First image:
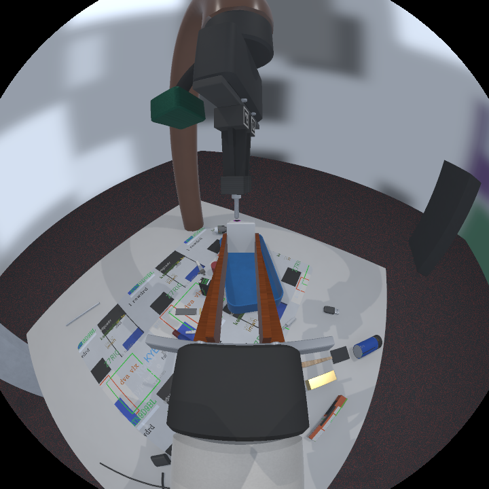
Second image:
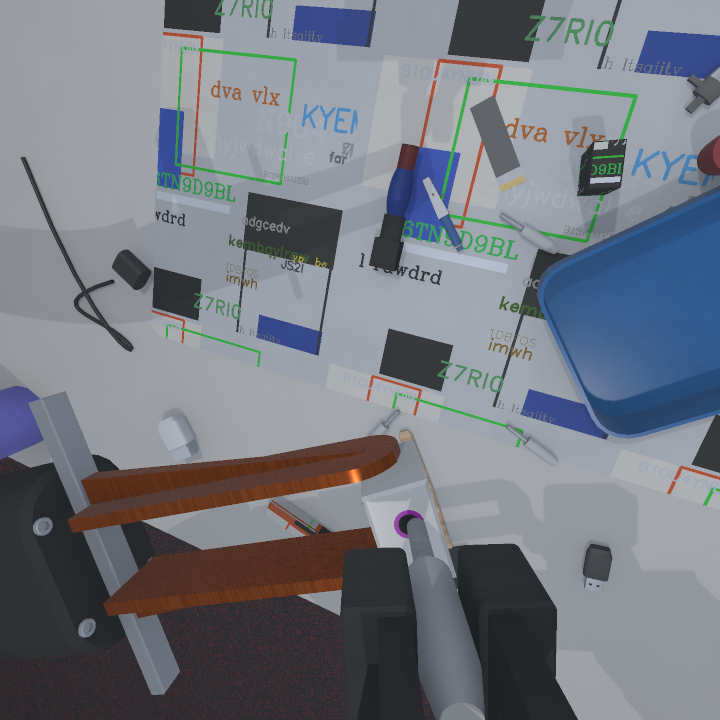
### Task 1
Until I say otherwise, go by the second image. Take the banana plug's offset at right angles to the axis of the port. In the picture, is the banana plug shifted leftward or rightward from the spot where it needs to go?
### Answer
It's shifted rightward.
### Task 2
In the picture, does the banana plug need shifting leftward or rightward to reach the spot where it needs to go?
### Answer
It needs shifting leftward.
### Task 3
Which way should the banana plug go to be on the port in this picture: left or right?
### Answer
left
